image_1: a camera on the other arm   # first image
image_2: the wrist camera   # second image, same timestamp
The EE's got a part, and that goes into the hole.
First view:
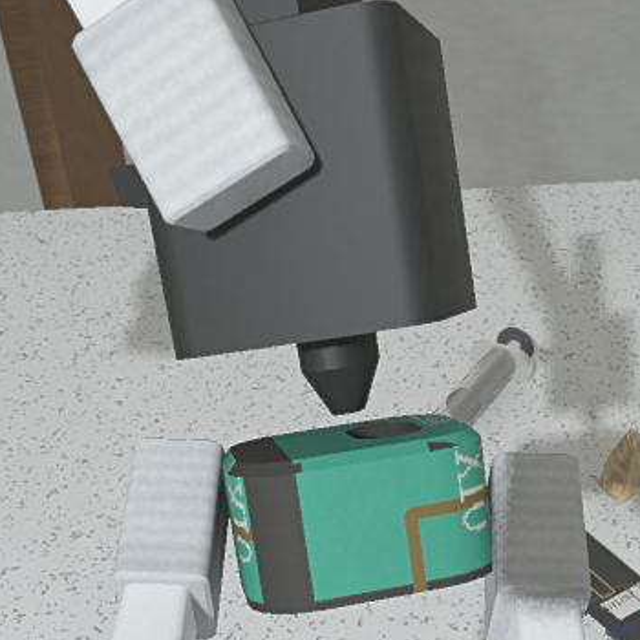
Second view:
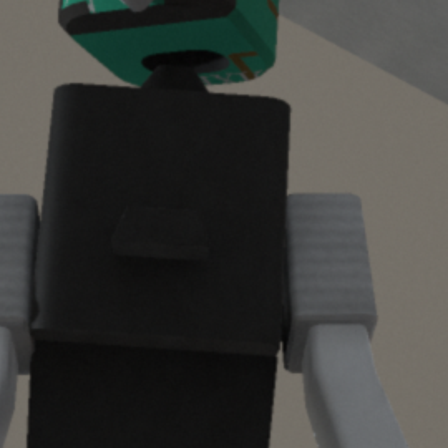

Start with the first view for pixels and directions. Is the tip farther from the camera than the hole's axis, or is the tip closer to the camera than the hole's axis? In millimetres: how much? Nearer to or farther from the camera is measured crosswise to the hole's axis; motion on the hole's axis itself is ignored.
closer, 0.2 mm
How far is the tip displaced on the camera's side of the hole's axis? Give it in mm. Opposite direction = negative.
0.2
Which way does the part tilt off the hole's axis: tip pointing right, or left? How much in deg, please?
right, 1°
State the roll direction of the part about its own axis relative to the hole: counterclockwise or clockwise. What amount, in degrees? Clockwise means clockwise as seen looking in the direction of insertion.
clockwise, 24°
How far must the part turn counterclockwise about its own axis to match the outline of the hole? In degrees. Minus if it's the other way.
24
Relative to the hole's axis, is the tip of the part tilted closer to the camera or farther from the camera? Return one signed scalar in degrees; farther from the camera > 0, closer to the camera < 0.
-1
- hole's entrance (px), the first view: (383, 430)
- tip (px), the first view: (349, 411)
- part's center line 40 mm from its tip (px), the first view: (288, 41)
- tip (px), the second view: (176, 70)
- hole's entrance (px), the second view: (185, 63)
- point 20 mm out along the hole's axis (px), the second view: (174, 200)
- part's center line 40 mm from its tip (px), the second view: (154, 362)
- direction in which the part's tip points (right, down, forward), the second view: [0.07, -0.96, 0.26]
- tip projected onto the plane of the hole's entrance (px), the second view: (177, 52)
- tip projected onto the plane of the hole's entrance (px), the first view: (352, 434)
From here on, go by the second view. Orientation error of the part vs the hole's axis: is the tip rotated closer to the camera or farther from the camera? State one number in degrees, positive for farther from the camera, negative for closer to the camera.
1
